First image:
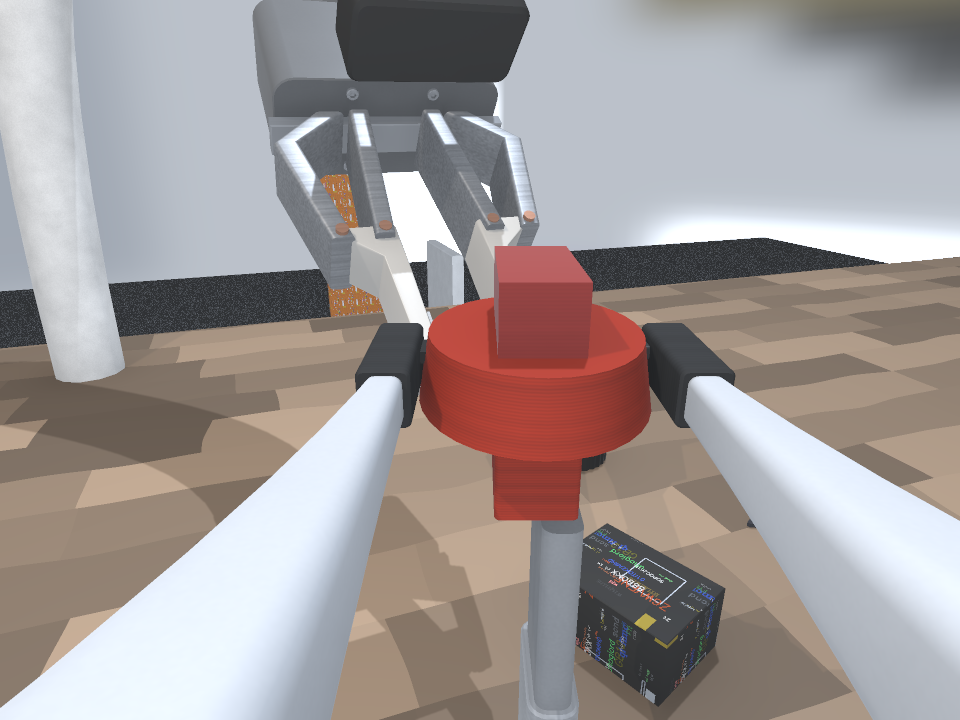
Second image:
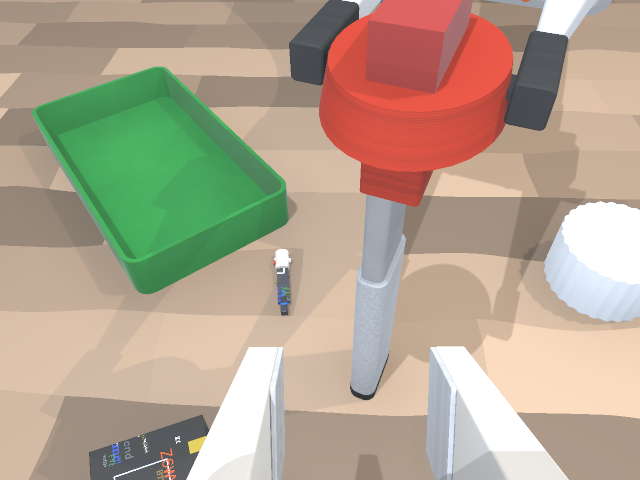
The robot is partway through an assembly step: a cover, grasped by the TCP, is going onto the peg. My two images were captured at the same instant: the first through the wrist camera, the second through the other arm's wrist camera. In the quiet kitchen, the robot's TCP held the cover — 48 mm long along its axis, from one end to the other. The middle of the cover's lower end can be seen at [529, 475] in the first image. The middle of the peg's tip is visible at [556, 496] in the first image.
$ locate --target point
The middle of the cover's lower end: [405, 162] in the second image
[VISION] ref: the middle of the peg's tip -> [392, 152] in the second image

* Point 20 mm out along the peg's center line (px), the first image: [561, 412]
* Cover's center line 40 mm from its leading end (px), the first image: [535, 300]
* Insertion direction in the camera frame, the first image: [0.00, 0.93, 0.36]
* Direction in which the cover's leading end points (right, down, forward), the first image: [0.00, 0.93, 0.36]
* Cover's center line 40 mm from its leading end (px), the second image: [423, 27]
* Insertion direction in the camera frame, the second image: [0.02, 0.68, 0.74]
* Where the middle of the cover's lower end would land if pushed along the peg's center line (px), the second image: [405, 167]
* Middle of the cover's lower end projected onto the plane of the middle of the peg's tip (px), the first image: [529, 482]
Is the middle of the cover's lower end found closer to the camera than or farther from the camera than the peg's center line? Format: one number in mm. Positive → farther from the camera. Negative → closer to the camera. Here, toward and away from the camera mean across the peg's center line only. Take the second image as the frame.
-7
